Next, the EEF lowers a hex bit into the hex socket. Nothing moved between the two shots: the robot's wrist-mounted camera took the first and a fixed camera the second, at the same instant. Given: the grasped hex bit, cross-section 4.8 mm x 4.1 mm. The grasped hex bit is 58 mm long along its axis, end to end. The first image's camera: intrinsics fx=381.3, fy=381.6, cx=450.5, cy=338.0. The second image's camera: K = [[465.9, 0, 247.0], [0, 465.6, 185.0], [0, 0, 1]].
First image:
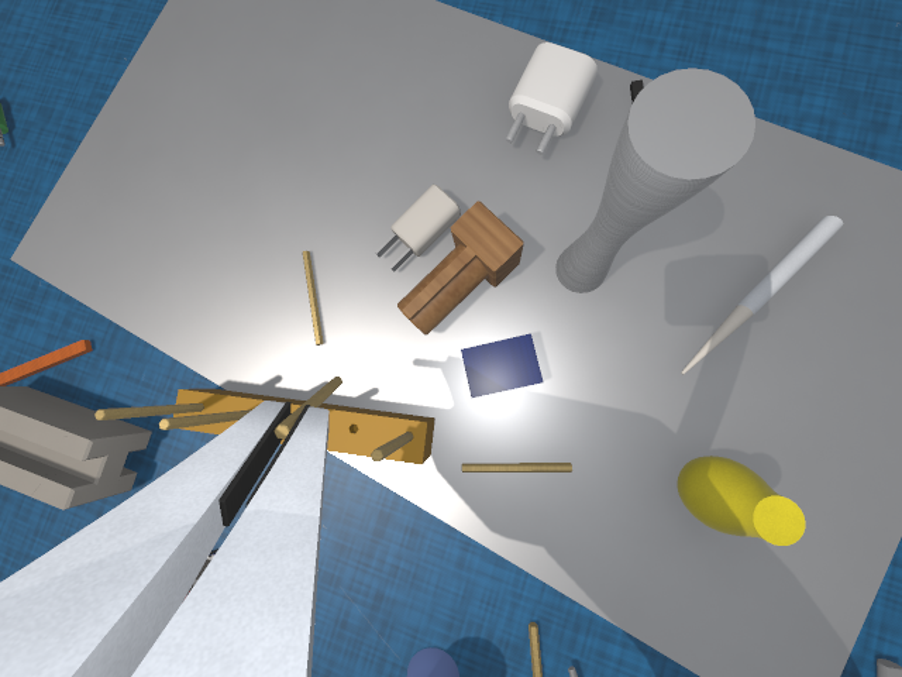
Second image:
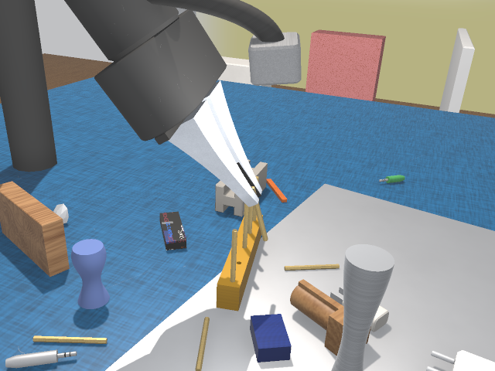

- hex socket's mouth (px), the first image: (353, 428)
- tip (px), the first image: (337, 381)
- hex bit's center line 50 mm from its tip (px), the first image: (293, 422)
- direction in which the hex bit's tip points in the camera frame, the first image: [-0.02, -0.14, 0.99]
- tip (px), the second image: (265, 240)
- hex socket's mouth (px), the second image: (238, 262)
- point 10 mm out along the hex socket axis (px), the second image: (239, 254)
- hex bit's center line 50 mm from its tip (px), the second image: (254, 195)
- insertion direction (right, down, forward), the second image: [-0.05, 0.90, 0.42]
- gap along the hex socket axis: 29 mm
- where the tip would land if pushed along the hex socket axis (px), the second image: (263, 266)
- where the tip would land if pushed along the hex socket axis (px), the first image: (361, 381)
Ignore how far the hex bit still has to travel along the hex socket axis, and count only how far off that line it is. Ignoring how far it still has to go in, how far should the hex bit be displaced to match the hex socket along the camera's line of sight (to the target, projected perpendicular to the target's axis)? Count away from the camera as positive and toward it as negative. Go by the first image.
+7 mm
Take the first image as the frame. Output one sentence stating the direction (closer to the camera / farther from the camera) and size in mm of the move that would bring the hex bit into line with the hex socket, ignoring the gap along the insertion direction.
Move it 7 mm farther from the camera.
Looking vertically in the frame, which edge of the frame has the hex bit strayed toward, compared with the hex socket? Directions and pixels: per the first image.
The top edge
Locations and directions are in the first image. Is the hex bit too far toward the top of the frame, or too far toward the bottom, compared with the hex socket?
Too far toward the top
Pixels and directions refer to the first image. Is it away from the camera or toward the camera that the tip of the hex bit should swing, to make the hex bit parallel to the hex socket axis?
toward
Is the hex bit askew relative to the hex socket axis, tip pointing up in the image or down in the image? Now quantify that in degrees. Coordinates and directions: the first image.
up, 16°
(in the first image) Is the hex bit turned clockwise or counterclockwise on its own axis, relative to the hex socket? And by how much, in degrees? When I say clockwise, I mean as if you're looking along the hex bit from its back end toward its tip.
Unclear from this view: somewhere between 28° clockwise and 9° counterclockwise. I'd look again from closer, or from another side.
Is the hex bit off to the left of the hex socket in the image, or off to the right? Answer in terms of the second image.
It's off to the right.
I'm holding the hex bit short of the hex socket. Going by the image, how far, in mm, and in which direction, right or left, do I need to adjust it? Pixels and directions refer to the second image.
24 mm, left
